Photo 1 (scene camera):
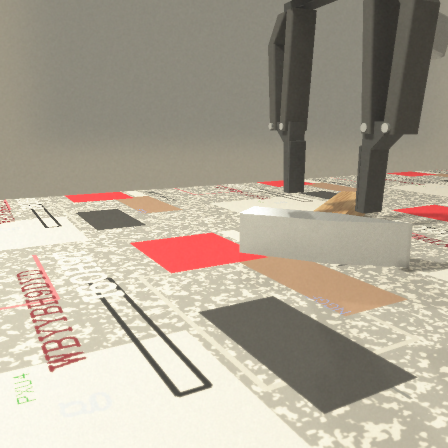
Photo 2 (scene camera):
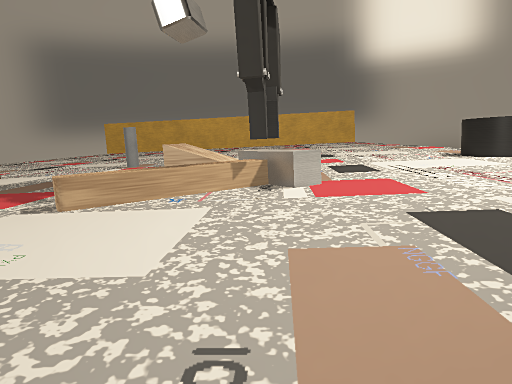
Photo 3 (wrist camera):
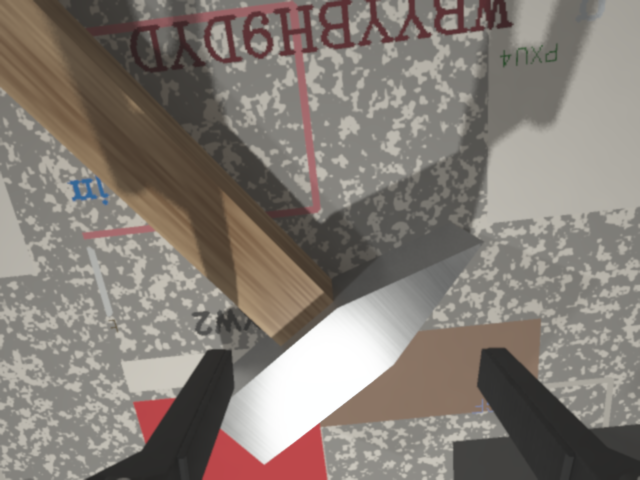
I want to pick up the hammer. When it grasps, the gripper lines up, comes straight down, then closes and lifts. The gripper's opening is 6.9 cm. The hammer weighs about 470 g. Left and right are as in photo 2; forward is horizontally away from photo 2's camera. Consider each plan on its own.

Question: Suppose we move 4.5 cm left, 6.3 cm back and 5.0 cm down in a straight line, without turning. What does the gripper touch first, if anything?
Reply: The hammer

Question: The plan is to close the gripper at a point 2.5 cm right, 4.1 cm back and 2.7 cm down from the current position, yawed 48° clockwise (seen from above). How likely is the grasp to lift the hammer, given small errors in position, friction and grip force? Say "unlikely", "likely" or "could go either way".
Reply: likely

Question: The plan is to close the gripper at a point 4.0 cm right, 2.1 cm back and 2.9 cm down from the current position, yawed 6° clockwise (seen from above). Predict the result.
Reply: It slips out as the fingers close.

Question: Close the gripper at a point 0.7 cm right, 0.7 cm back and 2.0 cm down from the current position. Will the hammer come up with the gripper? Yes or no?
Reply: Yes
